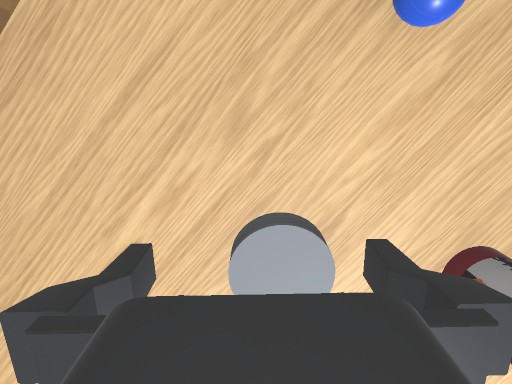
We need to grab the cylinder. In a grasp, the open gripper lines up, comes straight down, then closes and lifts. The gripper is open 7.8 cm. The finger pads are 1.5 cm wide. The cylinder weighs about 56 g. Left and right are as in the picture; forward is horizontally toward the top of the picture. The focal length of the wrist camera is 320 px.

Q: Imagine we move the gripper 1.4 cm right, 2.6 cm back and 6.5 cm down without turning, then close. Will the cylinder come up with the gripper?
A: Yes.

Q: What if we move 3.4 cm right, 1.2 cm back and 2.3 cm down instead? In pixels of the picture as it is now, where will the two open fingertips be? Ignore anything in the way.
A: [247, 261] and [420, 257]

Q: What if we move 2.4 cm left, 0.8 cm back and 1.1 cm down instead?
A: [105, 266] and [295, 263]

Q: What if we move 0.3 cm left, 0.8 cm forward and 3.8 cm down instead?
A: [170, 207] and [333, 204]

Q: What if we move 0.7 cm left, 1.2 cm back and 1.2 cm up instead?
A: [125, 310] and [350, 306]
